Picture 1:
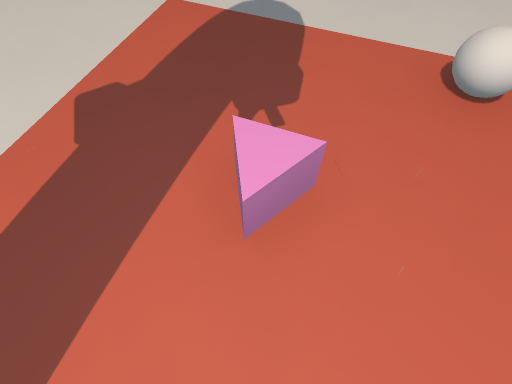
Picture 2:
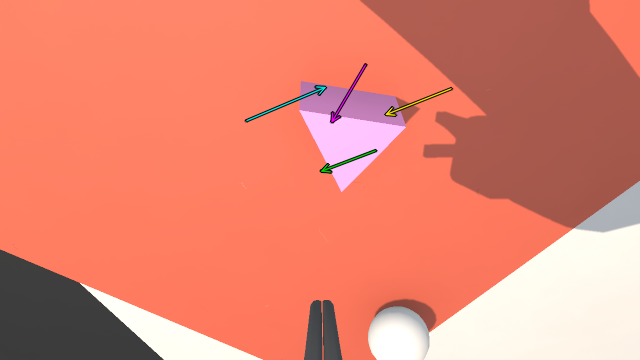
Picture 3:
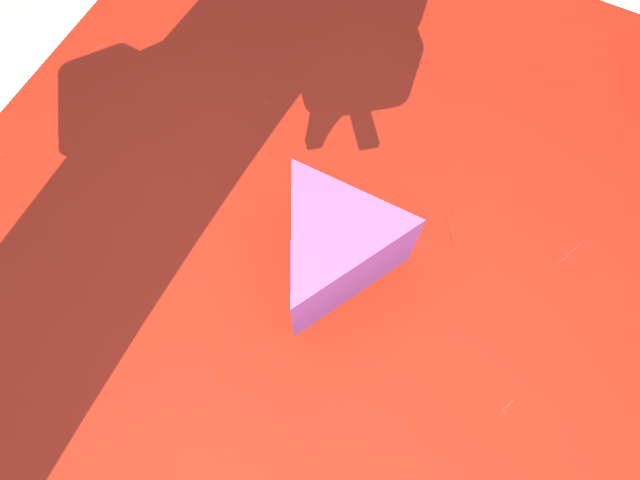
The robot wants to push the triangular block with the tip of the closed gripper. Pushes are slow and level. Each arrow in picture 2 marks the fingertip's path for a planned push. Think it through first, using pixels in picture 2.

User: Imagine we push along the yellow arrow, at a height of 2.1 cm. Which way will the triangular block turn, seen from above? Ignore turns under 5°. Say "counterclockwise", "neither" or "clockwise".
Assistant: Center of mass: (347, 127)
Path: (451, 88) to (386, 114)
Looking along the push, its line passes 0.1 cm left of the center of mass.
That leaves almost no lever to turn it.
Answer: neither
